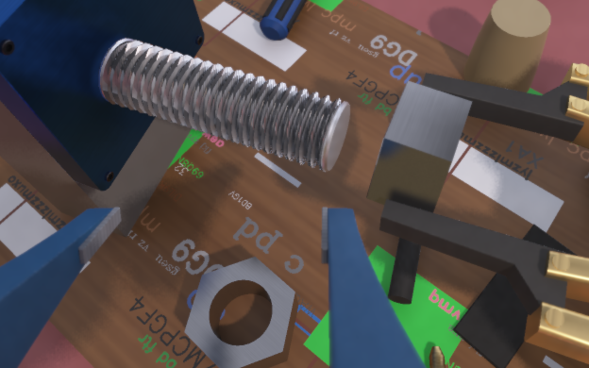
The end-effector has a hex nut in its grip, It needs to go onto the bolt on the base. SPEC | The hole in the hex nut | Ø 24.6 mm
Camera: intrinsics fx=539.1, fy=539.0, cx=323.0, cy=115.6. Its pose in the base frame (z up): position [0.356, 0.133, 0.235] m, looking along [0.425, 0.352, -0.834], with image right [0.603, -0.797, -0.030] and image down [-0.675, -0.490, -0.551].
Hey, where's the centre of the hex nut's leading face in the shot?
(389, 140)
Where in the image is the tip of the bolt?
(339, 137)
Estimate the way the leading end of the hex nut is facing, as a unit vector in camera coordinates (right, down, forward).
[-0.92, -0.32, 0.22]
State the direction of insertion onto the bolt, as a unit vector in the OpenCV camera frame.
[-0.93, -0.28, 0.22]
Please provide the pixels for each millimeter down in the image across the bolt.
3.2
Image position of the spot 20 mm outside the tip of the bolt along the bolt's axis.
(400, 156)
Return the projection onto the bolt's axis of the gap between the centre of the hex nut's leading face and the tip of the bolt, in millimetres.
14.4 mm
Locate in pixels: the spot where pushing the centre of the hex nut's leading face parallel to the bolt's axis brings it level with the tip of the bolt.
(348, 128)
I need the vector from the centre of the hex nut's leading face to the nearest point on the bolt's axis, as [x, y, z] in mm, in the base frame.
[-8.5, -2.5, 7.6]
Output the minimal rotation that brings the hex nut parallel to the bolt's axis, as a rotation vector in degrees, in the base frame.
[-1, 0, 2]
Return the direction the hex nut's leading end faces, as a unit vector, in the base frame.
[-0.24, 0.97, 0.02]
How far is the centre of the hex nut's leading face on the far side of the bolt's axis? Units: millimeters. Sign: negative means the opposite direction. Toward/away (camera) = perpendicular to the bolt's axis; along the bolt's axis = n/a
11.0
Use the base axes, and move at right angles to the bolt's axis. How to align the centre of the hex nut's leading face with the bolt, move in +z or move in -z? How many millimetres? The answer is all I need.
+z, 7.6 mm
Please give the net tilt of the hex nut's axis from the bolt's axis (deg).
3°
